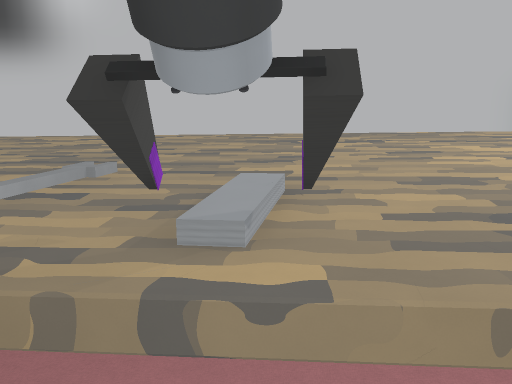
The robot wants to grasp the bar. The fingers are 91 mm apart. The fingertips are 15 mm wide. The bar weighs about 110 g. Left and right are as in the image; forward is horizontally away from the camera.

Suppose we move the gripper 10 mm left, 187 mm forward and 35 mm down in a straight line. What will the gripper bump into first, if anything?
The bar
